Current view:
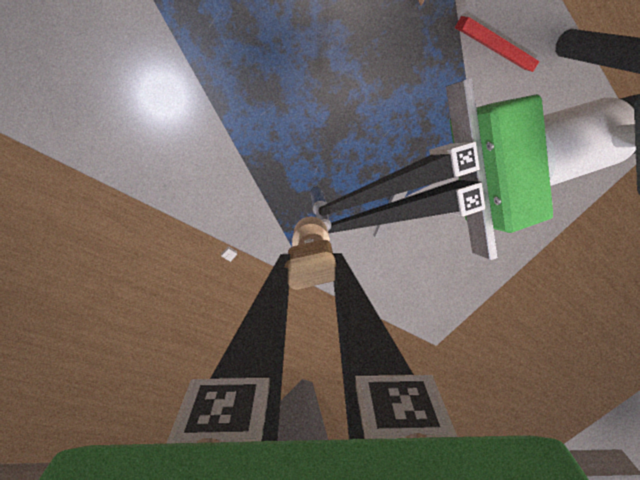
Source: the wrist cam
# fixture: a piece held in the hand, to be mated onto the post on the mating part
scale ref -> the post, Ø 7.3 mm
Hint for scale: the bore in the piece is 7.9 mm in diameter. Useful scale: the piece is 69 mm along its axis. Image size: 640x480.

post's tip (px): (324, 225)
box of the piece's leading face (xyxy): [294, 216, 327, 249]
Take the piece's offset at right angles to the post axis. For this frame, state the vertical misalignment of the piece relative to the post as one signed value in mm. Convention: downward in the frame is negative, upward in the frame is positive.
-4.0 mm
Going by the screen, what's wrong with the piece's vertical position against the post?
It's low
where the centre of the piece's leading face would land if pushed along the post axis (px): (310, 233)
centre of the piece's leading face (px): (310, 233)
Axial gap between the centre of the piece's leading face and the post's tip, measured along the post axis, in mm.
Unclear when looking along the axis: probably 0 to 9 mm. A side view would help.
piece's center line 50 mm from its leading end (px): (311, 257)
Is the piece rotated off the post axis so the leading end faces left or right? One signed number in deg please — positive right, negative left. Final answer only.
1
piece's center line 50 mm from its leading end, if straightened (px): (313, 260)
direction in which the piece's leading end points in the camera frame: [-0.03, -0.23, 0.97]
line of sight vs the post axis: 13°
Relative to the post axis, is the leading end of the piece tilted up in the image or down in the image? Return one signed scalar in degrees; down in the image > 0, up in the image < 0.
1
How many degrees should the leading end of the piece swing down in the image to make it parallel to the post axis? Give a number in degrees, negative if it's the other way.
-1
